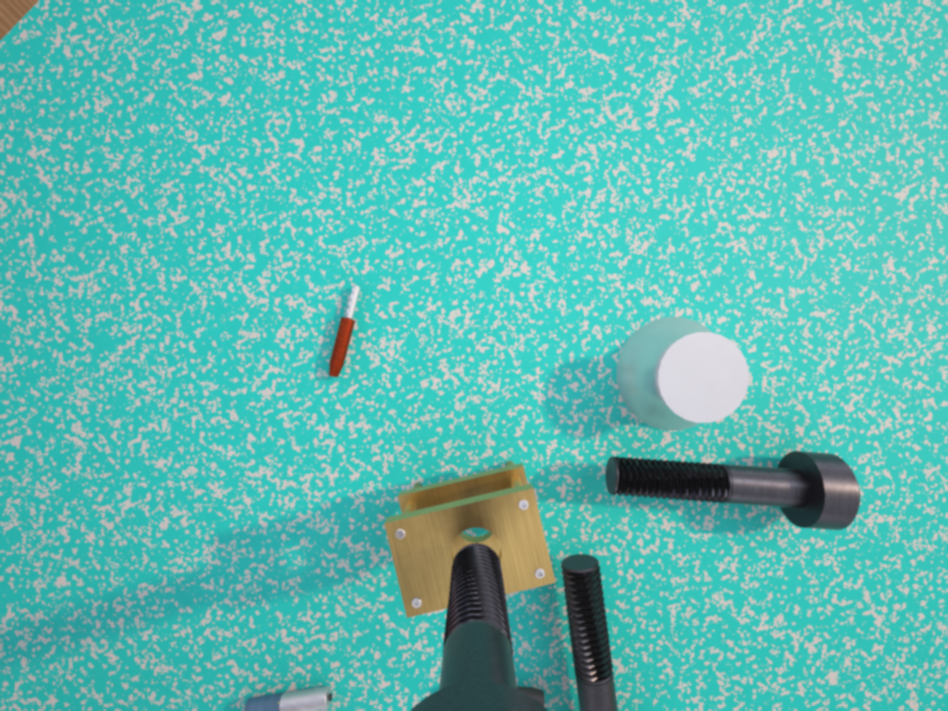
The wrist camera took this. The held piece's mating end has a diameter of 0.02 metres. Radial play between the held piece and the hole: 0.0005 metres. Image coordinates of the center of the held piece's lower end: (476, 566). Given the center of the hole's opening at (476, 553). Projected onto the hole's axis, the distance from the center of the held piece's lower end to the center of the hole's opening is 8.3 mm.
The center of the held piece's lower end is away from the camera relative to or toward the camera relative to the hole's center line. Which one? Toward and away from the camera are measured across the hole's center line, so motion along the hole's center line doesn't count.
away

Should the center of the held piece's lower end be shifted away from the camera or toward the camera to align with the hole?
toward
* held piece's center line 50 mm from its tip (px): (477, 640)
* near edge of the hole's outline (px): (475, 527)
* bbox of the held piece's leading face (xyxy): [453, 544, 499, 589]
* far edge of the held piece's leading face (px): (477, 589)
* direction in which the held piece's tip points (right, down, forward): [0.00, 0.00, 1.00]
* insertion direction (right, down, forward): [-0.01, -0.01, 1.00]
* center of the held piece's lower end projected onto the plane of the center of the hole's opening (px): (476, 557)
